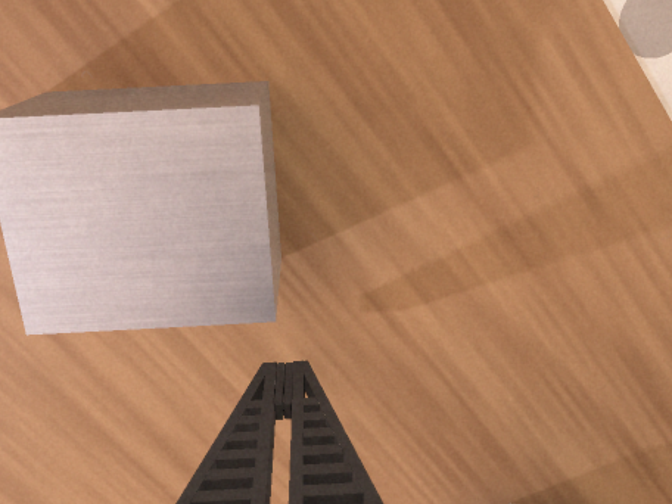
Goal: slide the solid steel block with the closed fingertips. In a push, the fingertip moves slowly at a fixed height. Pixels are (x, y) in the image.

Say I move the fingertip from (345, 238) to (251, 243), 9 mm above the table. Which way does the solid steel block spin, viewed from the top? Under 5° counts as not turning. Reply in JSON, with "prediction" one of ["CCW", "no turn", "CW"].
{"prediction": "CW"}
